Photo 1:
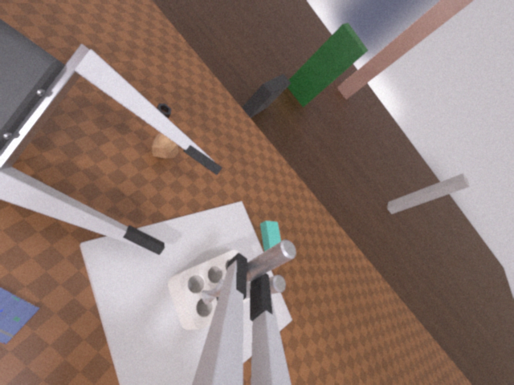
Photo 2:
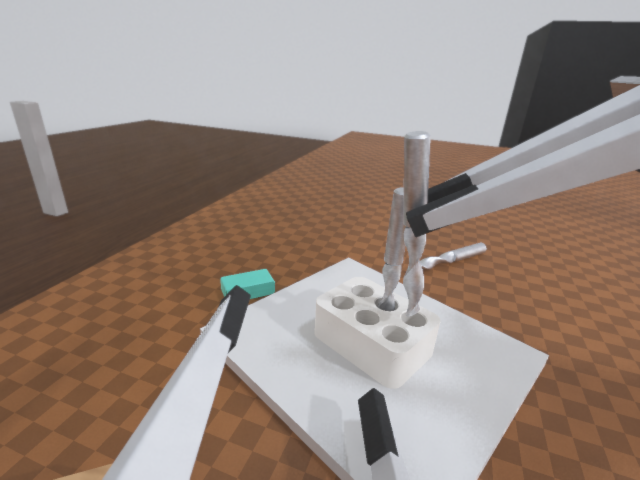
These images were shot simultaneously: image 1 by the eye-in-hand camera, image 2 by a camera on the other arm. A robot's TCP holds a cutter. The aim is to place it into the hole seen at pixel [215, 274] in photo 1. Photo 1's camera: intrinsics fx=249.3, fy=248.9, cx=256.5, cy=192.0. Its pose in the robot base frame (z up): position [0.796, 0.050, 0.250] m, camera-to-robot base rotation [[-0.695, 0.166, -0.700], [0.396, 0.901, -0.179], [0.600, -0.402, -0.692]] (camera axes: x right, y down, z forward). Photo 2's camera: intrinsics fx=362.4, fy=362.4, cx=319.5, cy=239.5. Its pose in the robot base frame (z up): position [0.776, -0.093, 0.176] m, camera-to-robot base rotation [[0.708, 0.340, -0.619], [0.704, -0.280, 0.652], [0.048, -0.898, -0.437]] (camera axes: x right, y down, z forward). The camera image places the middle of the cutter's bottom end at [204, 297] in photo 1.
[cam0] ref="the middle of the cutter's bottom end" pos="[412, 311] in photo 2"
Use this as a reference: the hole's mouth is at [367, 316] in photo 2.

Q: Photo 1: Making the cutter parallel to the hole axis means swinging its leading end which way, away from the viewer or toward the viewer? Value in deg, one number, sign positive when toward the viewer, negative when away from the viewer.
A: -3.2
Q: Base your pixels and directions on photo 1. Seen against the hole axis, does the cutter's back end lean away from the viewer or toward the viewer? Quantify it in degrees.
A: Away, 3.2 degrees
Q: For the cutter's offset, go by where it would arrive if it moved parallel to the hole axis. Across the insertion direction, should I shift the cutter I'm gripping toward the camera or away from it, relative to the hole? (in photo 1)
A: I should shift it away from the camera.
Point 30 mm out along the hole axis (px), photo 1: [232, 268]
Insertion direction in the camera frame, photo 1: [-0.60, 0.40, 0.69]
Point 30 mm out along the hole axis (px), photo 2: [372, 275]
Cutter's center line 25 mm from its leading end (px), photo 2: [413, 276]
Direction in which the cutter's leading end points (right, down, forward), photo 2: [0.10, 0.88, 0.47]
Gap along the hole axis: 1.07 cm
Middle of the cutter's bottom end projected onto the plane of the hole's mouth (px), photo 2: [409, 325]
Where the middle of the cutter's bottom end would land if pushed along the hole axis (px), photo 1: [199, 298]
